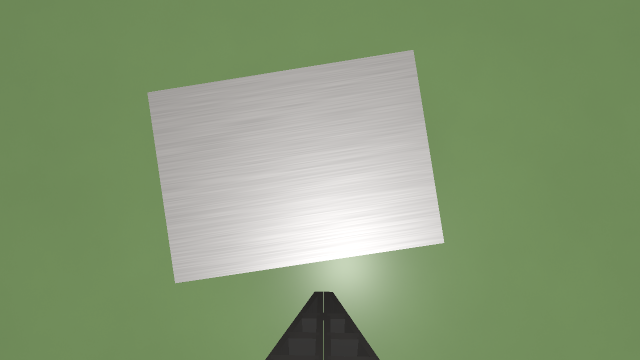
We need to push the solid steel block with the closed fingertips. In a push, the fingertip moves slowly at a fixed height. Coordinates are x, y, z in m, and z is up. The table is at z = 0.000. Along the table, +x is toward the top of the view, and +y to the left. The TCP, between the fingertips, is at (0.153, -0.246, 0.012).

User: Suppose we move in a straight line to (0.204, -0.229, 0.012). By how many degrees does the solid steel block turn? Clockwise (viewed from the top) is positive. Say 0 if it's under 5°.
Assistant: 16
